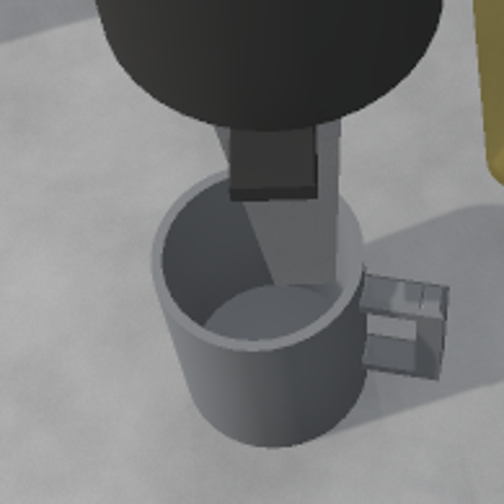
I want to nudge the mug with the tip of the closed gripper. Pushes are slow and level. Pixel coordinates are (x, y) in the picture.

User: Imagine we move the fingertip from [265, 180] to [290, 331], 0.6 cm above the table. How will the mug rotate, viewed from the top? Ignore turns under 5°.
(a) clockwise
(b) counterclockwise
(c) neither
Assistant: c

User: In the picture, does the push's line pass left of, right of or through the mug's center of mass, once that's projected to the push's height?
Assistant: Through it

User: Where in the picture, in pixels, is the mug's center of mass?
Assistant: [287, 321]
